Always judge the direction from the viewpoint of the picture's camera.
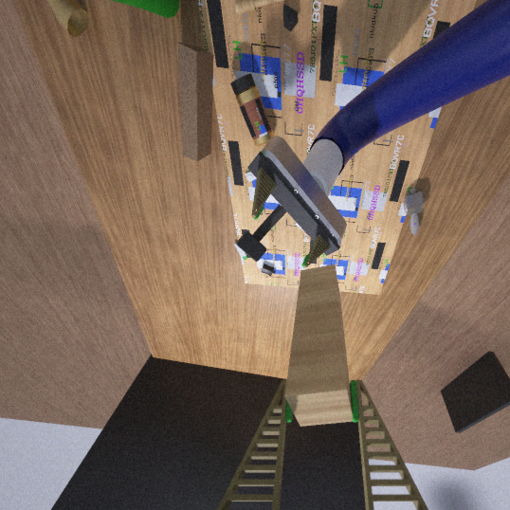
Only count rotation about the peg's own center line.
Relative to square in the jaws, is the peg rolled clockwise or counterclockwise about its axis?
counterclockwise
